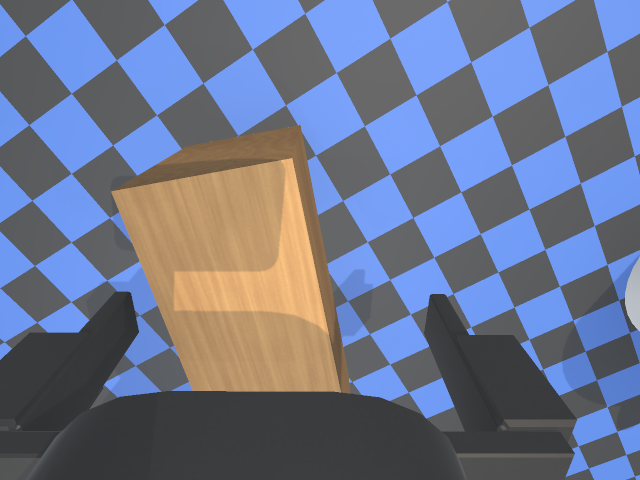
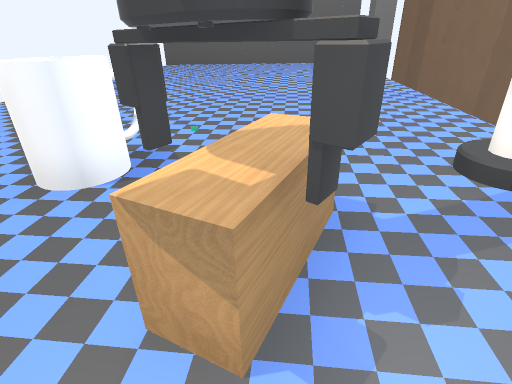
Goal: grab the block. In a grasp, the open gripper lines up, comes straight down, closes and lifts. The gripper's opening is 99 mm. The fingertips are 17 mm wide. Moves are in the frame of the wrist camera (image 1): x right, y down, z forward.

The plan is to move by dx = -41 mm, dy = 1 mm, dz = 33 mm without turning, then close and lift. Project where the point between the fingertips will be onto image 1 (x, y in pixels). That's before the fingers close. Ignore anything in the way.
(193, 300)

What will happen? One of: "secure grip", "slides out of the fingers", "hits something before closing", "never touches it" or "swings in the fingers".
hits something before closing
